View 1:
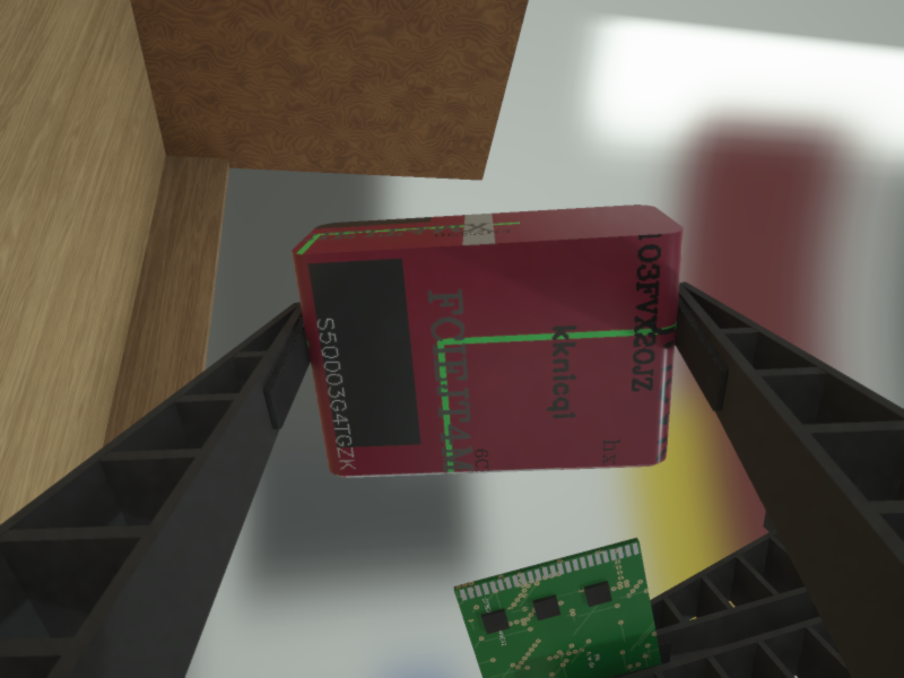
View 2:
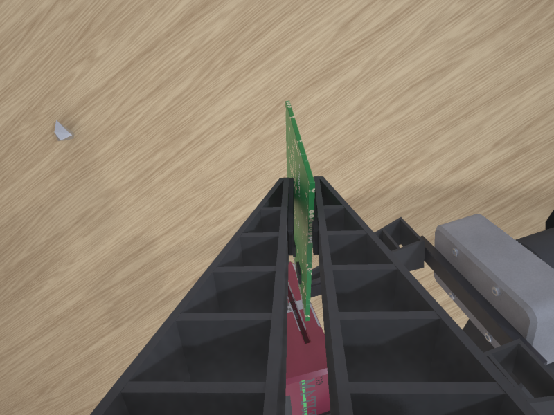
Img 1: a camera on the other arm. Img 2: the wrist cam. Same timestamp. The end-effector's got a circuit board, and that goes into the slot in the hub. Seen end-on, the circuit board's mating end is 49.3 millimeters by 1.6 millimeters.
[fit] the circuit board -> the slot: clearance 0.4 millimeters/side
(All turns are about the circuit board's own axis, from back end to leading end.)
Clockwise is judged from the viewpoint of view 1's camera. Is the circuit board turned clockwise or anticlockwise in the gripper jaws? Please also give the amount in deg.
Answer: 8° clockwise
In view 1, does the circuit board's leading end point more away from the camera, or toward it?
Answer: toward
